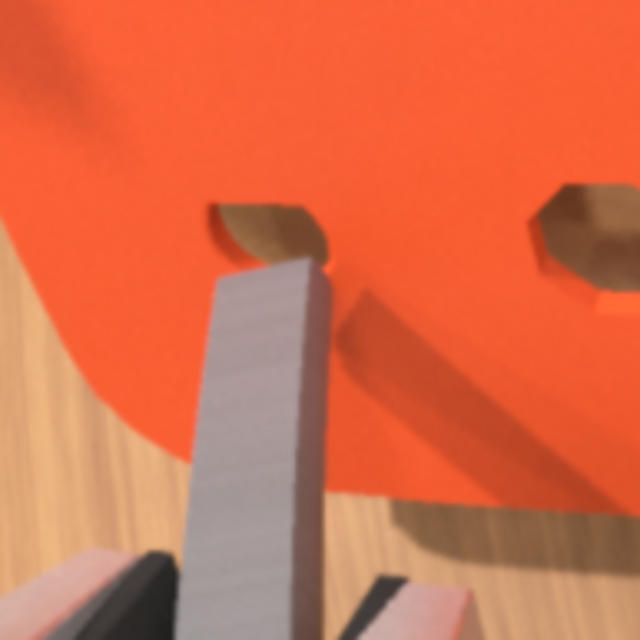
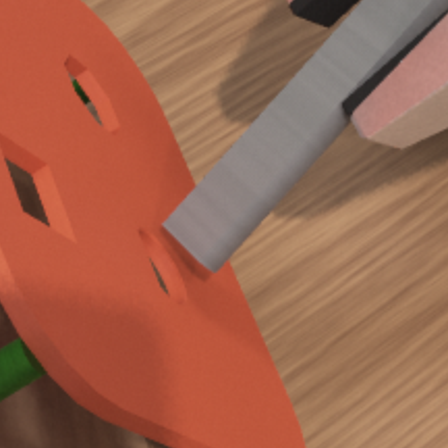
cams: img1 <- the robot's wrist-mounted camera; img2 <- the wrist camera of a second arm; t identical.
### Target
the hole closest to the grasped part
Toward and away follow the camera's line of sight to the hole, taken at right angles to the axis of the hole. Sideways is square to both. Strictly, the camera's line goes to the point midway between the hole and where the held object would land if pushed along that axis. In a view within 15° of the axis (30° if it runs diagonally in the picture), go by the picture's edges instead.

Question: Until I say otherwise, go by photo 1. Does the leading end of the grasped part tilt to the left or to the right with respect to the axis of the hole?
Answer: left
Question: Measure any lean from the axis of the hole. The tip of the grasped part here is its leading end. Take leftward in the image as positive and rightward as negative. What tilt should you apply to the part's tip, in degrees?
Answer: -14°
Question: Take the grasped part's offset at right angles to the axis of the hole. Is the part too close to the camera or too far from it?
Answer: Too far
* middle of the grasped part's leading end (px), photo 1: (274, 294)
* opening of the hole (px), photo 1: (267, 240)
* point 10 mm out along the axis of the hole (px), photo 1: (223, 318)
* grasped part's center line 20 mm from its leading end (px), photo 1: (259, 463)
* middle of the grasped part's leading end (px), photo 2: (189, 248)
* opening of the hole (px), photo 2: (162, 266)
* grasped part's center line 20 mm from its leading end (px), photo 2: (279, 147)
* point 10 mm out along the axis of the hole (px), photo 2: (218, 231)
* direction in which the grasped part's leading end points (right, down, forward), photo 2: [-0.67, 0.74, 0.02]
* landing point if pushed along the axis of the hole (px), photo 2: (166, 262)
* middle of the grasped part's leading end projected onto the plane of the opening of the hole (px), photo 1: (291, 263)
